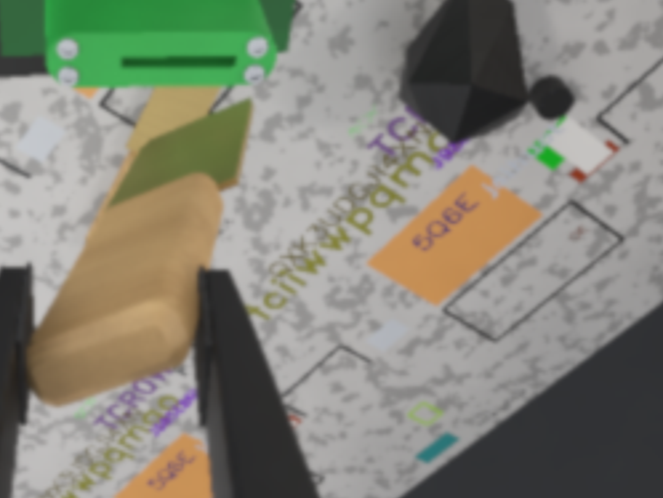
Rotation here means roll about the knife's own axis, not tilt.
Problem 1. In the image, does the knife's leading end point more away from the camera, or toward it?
Away
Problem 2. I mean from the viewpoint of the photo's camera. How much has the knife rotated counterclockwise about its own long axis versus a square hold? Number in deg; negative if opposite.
26
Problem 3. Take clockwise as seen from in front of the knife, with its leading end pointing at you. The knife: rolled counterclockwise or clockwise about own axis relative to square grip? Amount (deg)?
26 deg clockwise
